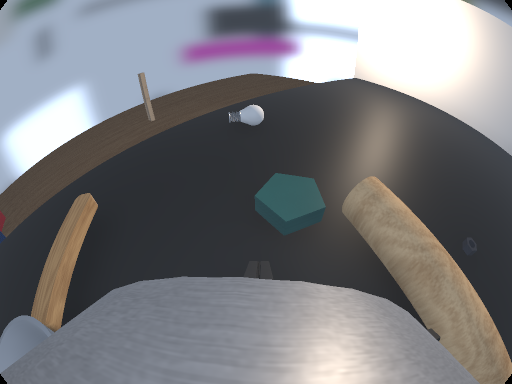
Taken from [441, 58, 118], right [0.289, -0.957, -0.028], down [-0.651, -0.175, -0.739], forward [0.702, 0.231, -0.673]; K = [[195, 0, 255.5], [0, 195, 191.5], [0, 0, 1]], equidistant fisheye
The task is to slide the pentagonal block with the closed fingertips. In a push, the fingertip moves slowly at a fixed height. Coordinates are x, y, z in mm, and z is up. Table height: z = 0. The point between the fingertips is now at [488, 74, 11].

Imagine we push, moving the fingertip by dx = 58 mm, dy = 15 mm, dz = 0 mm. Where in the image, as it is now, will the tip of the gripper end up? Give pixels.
[261, 198]

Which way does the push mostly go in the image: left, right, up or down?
up

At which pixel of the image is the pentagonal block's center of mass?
[290, 201]

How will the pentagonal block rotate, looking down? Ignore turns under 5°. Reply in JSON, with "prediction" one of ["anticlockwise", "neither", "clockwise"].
{"prediction": "clockwise"}

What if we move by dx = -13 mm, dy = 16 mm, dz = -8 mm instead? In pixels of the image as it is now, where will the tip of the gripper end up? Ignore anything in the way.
[228, 284]

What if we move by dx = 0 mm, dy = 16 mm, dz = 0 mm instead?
[234, 262]

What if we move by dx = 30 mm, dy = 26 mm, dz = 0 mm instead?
[236, 222]
